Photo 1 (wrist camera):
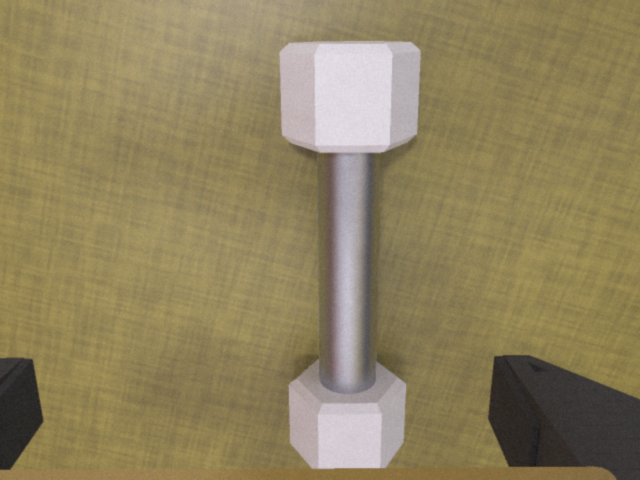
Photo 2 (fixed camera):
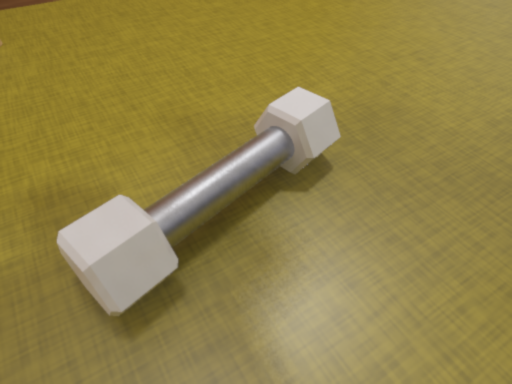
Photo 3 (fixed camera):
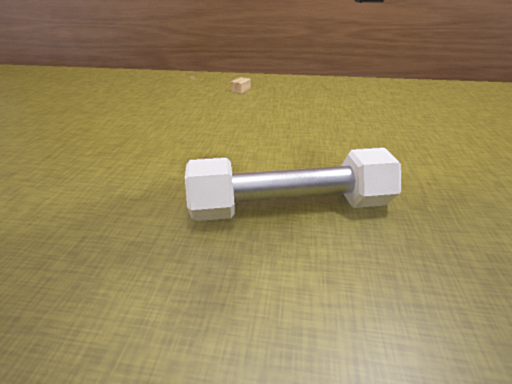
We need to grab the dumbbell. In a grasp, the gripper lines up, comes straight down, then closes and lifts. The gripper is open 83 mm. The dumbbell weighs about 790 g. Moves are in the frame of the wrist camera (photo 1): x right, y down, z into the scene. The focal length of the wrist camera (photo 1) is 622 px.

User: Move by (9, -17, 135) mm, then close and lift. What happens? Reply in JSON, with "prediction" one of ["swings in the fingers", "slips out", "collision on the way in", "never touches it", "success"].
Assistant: {"prediction": "success"}
